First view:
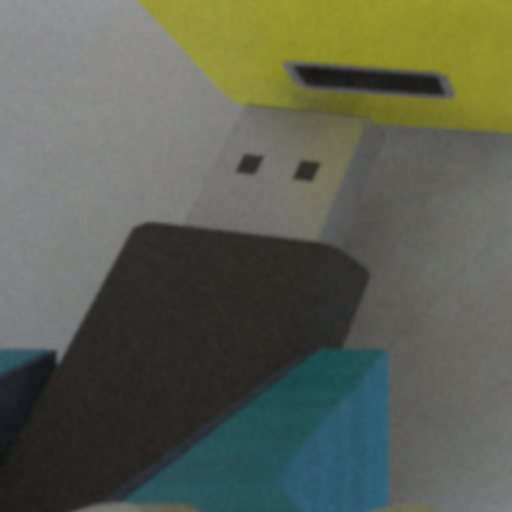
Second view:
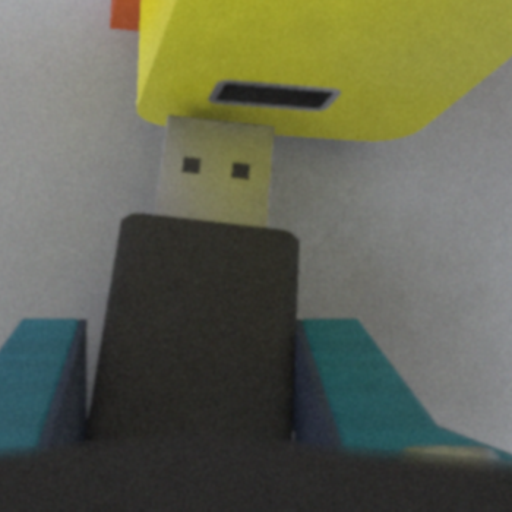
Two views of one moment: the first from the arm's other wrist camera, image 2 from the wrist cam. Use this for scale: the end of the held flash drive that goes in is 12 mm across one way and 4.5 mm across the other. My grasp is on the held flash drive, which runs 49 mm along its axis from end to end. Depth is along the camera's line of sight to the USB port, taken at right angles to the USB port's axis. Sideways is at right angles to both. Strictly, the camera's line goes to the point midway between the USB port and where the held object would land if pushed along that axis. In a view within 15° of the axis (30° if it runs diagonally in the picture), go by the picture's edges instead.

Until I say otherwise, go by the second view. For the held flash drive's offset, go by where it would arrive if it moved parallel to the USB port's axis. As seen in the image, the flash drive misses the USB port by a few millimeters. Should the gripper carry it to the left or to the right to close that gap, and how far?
To the right, 6.1 mm
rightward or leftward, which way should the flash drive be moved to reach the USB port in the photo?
rightward
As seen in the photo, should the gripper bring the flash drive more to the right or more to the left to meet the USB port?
It should bring it more to the right.
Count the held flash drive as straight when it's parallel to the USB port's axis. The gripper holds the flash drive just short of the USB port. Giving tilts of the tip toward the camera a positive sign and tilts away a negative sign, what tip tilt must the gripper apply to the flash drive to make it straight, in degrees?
+4°
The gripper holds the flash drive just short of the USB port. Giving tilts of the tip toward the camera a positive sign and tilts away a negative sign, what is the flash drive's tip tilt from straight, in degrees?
-4°
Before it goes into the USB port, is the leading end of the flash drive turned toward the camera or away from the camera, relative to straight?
away
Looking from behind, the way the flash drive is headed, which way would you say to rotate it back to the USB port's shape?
Clockwise.
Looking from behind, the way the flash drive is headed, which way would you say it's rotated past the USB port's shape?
Counterclockwise.
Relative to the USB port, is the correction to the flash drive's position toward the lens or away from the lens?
Toward the lens
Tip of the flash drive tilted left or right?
Right
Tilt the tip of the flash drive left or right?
Left
